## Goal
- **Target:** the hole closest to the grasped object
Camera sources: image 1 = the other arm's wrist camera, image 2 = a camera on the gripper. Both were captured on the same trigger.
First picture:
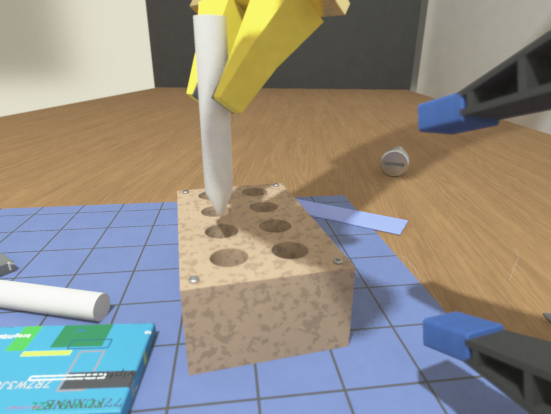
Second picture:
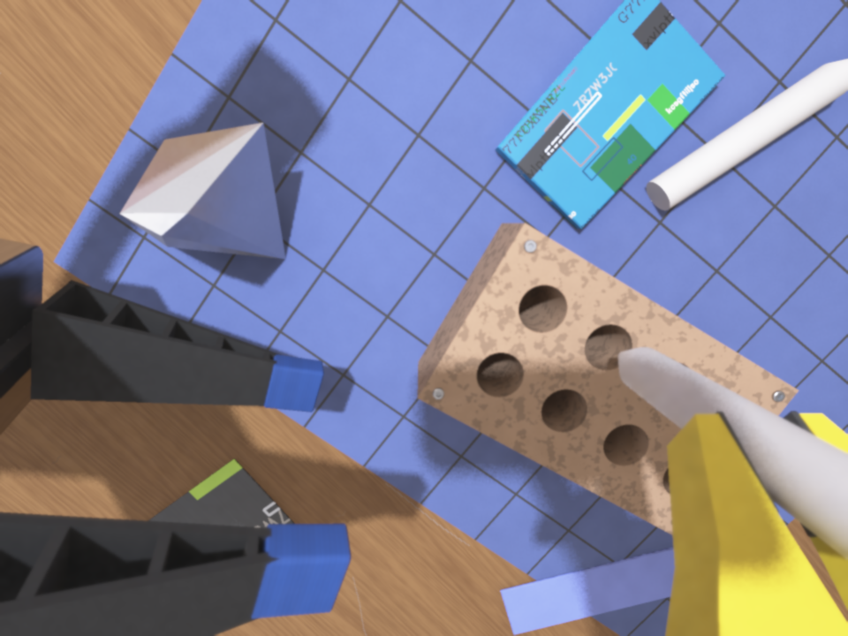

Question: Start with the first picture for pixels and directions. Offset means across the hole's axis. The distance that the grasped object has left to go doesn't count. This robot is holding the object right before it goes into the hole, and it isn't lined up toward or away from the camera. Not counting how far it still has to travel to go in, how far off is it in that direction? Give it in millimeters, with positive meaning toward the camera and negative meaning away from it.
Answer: -0.9 mm
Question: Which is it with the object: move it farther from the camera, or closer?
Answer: Move it closer to the camera, 0.9 mm.
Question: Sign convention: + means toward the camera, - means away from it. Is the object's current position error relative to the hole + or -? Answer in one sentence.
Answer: The error is -.
